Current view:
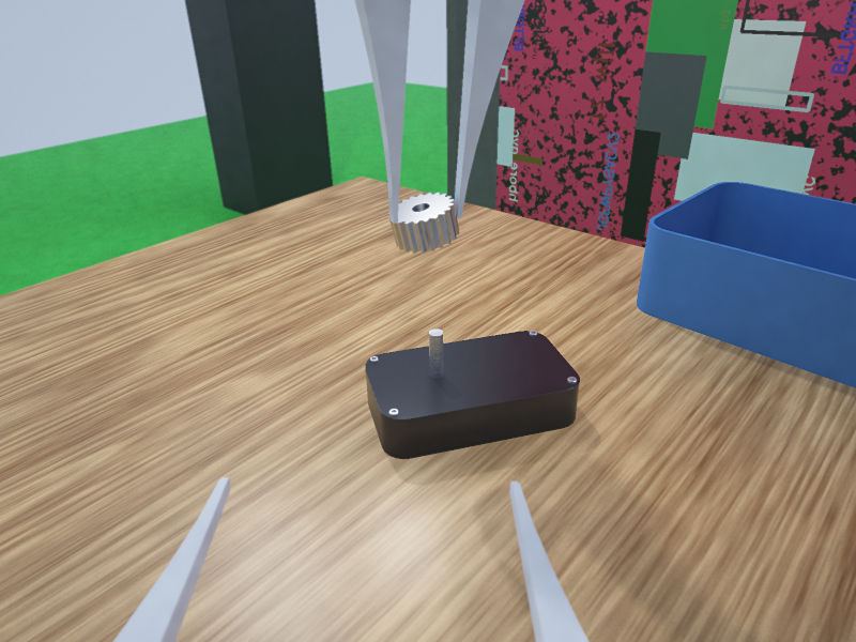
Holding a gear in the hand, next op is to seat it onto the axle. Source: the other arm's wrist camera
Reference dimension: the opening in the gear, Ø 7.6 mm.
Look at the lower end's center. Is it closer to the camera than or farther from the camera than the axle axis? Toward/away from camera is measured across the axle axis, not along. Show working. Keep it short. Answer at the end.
Lower end at (427, 236), axle at (435, 332)
Gap along the axis ≈ 45.5 mm
Pushed straight on, it lands at (429, 329)
Its miss has a component of 2.9 px farther from the camera
Scale that way ≈ 1.11 px/mm
Offset = 2.9 / 1.11 = 2.6 mm
Answer: Farther
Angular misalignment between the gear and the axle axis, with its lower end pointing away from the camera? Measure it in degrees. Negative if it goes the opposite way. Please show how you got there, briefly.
If it were straight, the gear would be seen about 68° from end-on
It's seen about 64° from end-on
Its rear end leans 68 - 64 = 4° closer to the camera, so its lower end points farther from the camera
Answer: 4
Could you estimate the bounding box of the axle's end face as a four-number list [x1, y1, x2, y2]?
[428, 328, 443, 336]
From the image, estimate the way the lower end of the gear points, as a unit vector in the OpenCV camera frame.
[0.21, 0.80, 0.56]
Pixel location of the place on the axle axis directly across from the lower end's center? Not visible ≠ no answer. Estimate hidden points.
(434, 238)
